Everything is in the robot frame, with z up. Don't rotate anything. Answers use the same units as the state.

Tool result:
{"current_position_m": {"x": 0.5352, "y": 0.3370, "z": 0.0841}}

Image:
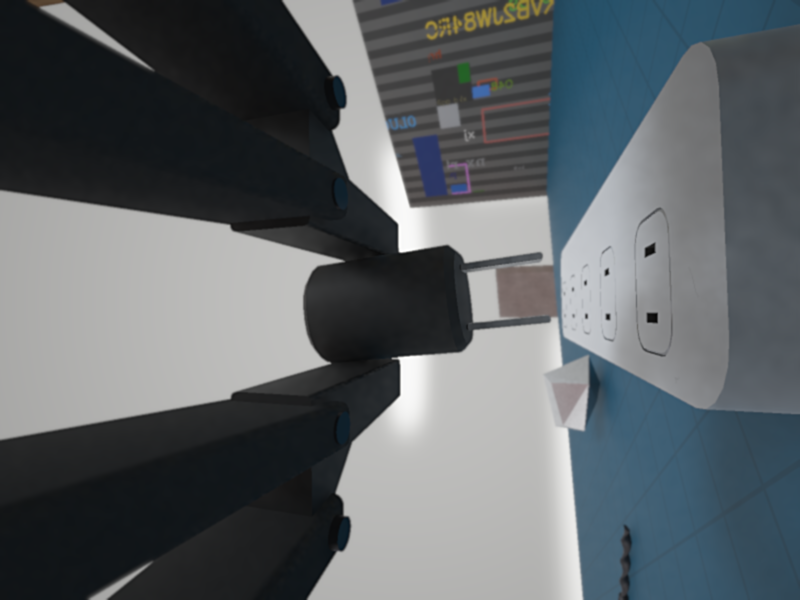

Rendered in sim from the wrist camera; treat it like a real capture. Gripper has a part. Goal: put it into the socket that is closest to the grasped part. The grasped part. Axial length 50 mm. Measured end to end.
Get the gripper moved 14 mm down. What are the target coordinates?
{"x": 0.5352, "y": 0.3370, "z": 0.0701}
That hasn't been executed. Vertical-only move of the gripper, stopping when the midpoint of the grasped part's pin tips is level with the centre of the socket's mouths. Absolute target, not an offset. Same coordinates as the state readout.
{"x": 0.5352, "y": 0.3370, "z": 0.0657}
